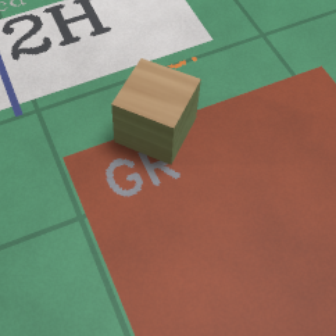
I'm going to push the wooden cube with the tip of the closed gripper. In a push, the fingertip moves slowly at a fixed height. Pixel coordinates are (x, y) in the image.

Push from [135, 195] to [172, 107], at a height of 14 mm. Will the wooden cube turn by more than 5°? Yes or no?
Yes

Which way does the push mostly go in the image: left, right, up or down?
up
